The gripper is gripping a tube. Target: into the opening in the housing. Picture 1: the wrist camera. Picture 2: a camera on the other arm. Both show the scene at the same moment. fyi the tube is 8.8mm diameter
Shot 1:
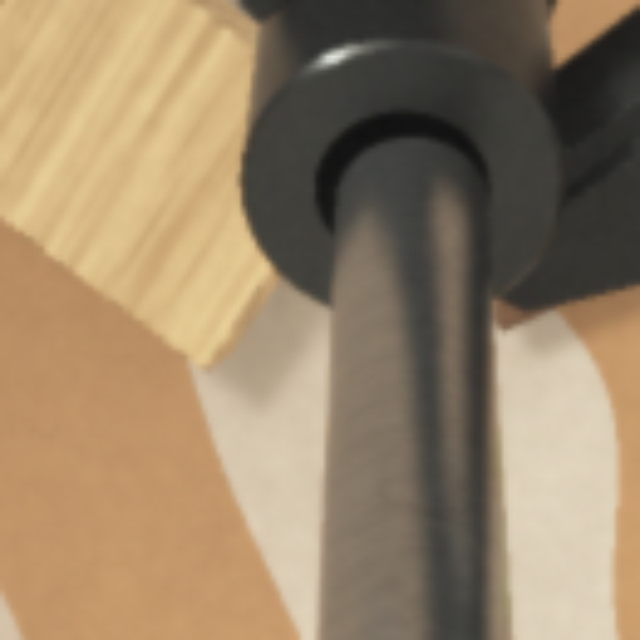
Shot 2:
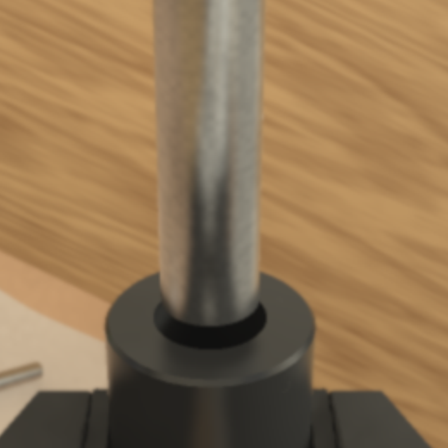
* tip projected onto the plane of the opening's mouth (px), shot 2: (209, 319)
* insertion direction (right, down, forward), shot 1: [0.00, -0.54, 0.84]
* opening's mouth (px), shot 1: (402, 190)
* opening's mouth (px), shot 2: (210, 315)
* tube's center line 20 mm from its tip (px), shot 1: (413, 398)
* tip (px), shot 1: (411, 204)
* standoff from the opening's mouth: 2.4 mm
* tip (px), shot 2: (209, 297)
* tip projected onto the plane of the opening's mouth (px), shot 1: (412, 184)
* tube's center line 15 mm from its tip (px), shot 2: (209, 142)

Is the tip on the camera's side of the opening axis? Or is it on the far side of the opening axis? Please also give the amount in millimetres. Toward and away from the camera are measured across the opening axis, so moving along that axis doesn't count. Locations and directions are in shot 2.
0.7 mm to the camera's side
